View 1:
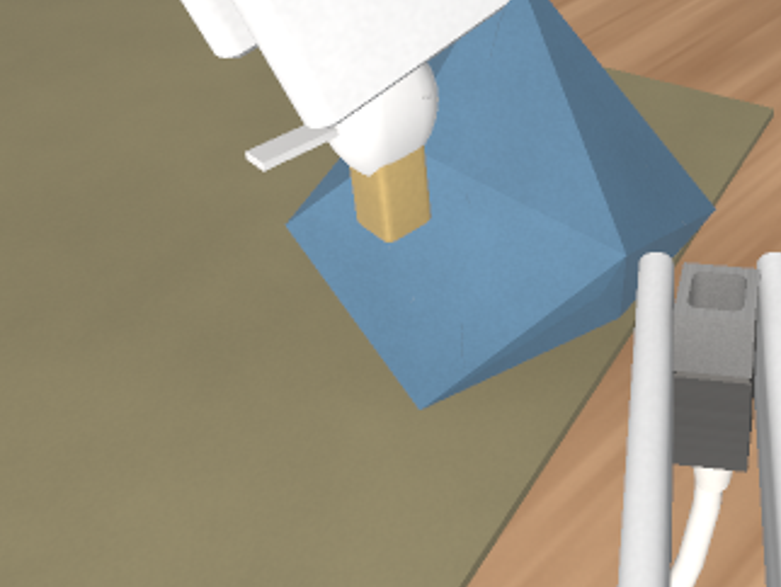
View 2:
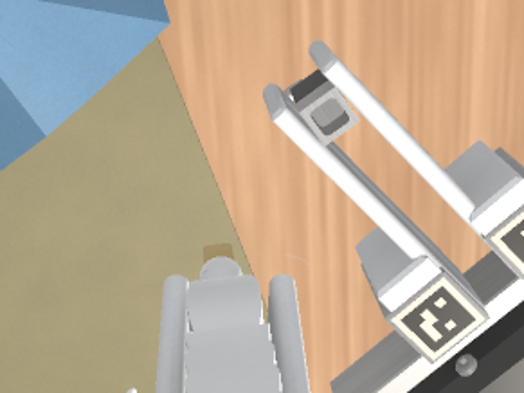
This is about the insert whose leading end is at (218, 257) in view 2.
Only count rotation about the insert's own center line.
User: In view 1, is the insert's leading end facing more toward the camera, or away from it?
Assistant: Away
